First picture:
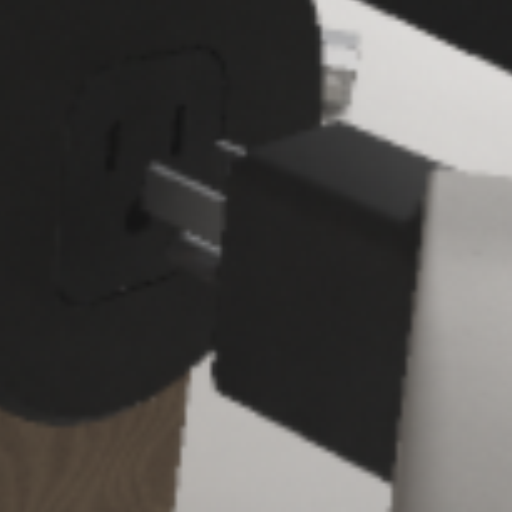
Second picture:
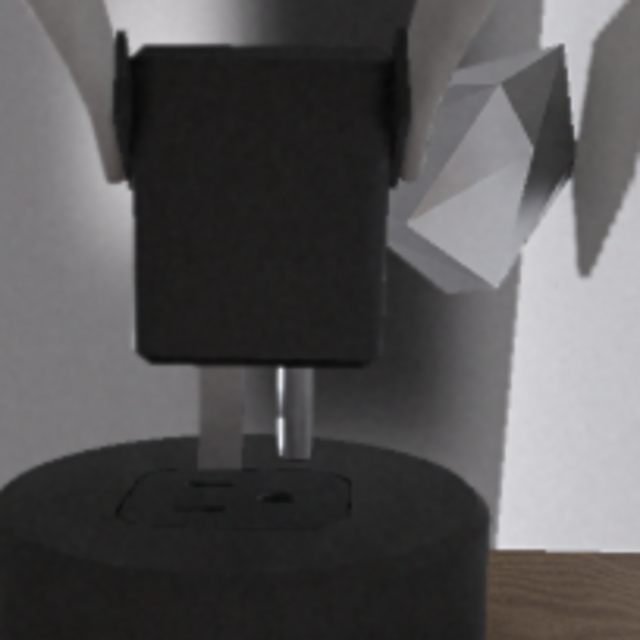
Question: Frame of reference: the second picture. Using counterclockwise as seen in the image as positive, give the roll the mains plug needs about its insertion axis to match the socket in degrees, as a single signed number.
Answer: -5
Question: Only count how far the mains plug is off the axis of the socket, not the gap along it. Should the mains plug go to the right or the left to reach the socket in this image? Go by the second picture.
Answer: The left
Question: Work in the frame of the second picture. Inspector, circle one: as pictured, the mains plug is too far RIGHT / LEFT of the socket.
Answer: Right
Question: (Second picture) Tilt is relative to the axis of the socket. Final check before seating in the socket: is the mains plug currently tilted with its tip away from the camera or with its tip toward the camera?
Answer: It is tilted with its tip 4° away from the camera.
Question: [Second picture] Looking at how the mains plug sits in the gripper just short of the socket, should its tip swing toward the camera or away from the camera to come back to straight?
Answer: Its tip should swing 4° toward the camera.
